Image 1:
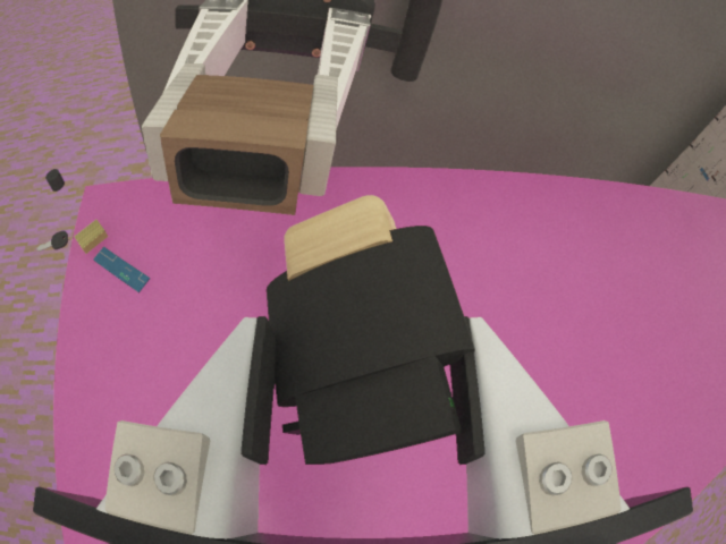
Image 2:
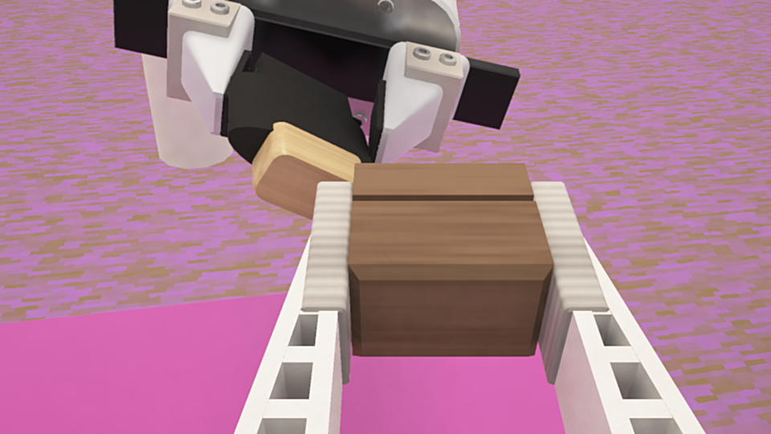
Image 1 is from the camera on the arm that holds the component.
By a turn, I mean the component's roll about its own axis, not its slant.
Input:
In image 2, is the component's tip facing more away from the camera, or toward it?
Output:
toward

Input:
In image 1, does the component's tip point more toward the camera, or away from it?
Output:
away

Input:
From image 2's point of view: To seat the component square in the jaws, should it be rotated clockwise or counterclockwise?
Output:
counterclockwise

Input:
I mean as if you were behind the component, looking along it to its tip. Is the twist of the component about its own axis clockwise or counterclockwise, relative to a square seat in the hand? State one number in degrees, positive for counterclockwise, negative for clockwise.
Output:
+21
